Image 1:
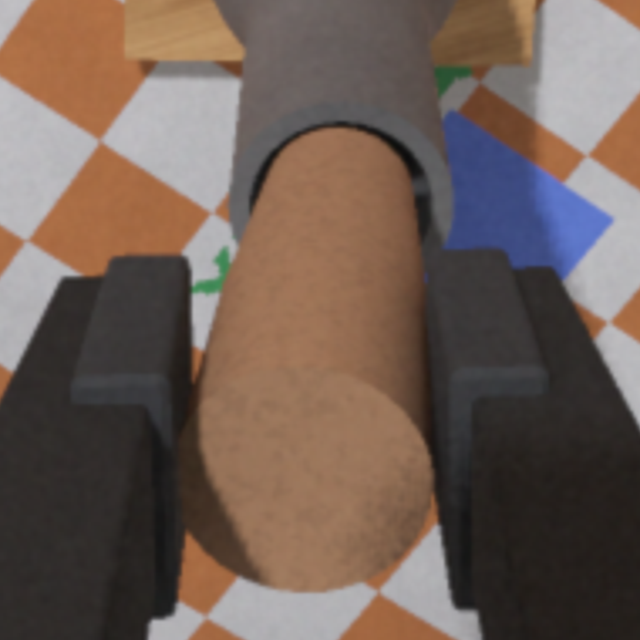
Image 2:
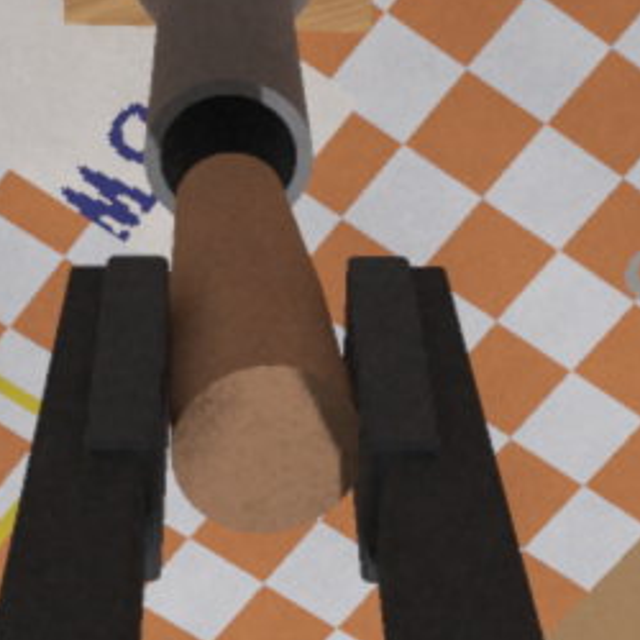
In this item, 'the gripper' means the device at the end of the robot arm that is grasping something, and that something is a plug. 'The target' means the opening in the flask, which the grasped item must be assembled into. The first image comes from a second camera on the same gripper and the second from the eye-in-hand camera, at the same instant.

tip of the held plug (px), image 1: [339, 196]
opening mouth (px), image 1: [341, 206]
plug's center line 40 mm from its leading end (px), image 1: [302, 480]
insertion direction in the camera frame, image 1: [-0.02, -0.34, 0.94]
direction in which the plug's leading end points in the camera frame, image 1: [0.05, -0.34, 0.94]
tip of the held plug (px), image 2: [230, 203]
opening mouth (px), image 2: [228, 157]
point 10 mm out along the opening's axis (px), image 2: [229, 203]
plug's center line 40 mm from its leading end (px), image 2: [268, 449]
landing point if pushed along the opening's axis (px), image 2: [229, 182]
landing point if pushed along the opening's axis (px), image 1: [338, 172]
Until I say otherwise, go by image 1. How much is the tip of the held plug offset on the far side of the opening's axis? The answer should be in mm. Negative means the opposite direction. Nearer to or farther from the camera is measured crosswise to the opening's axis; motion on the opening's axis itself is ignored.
-3.0
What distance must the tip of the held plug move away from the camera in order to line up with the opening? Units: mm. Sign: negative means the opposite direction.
3.0
